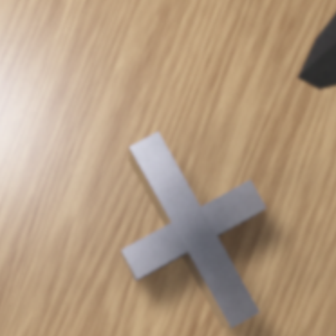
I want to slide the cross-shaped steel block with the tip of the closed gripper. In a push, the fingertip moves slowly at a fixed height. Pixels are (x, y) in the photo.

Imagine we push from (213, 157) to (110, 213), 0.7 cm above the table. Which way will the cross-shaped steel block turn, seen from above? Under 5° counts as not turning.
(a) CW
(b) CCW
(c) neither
b
